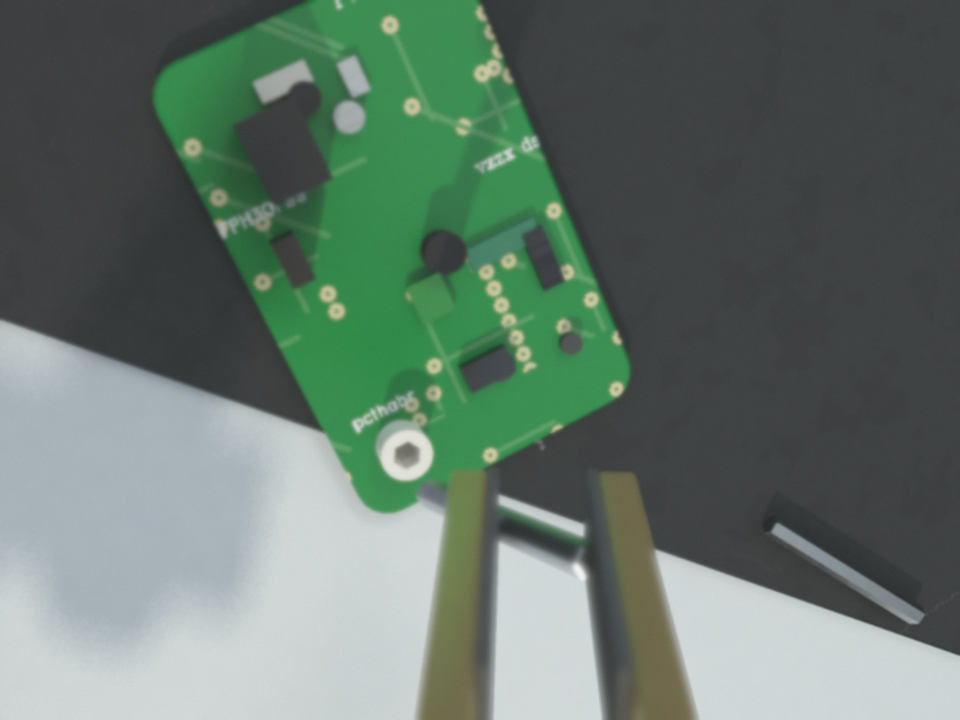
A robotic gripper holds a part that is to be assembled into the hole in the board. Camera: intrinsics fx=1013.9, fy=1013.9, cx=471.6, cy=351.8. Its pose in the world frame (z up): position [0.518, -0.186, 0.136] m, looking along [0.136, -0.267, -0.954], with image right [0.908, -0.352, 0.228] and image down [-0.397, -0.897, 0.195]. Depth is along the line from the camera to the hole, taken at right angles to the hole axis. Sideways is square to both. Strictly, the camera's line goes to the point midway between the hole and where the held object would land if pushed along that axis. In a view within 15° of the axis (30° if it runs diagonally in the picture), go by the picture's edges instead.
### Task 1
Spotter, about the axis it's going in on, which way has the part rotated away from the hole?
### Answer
Clockwise

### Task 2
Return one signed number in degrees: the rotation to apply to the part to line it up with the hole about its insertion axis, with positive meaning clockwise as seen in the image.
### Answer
-24

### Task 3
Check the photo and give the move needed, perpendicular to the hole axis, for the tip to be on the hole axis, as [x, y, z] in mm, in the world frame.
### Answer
[0.0, 0.2, 0.0]

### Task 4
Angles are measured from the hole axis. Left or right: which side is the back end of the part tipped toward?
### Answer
Right

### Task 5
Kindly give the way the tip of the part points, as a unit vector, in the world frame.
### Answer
[-0.29, -0.01, -0.96]

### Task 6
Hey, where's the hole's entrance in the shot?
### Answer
[407, 455]

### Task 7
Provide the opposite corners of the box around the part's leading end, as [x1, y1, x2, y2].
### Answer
[415, 479, 441, 506]

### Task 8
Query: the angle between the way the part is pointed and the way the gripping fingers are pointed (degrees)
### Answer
34

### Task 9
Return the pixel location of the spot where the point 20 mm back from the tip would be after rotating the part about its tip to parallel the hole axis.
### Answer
[465, 557]

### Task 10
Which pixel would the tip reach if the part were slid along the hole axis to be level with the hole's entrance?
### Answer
[407, 456]
